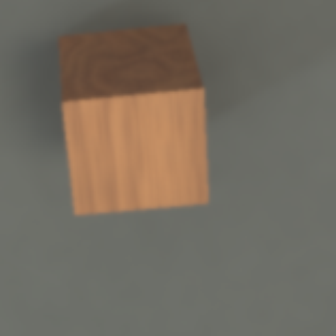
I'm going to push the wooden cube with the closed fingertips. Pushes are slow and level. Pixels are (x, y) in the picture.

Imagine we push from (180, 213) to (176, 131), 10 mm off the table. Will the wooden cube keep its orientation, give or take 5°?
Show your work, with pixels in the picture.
In the picture, it goes mostly up.
The center of mass is at (131, 117). Projected to the push's height, it's at (129, 103).
The push's line passes right of the center of mass.
Pushing up, right of the center of mass, turns it counterclockwise.
Answer: No
